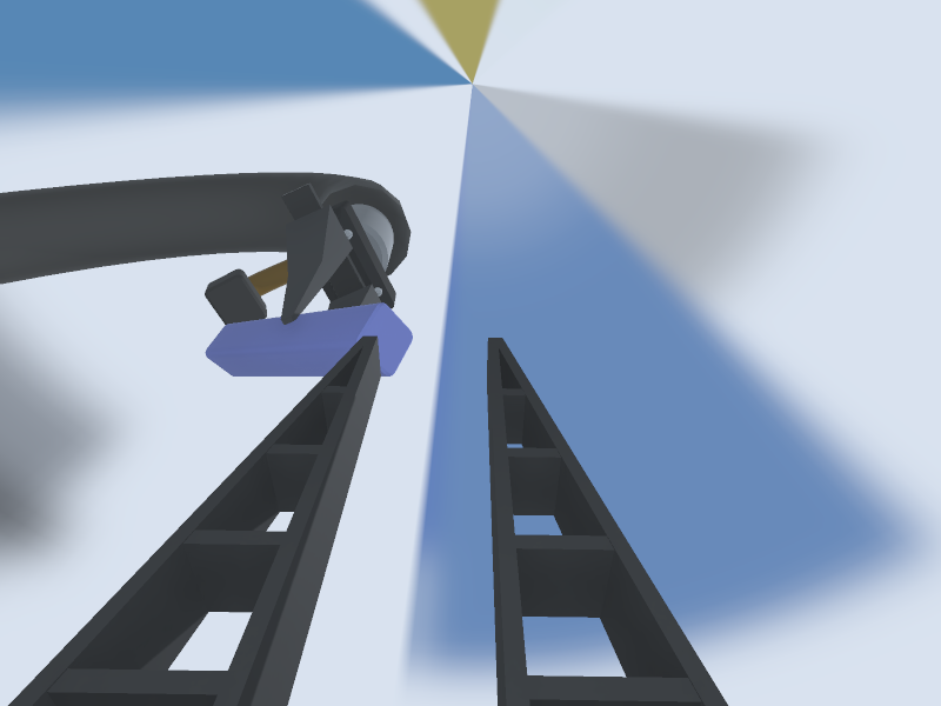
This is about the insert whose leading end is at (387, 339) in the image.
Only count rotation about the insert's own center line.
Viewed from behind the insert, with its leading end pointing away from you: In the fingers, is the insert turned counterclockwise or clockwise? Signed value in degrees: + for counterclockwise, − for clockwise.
-18
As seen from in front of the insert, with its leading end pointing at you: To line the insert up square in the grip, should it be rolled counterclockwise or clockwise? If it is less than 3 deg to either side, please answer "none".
clockwise
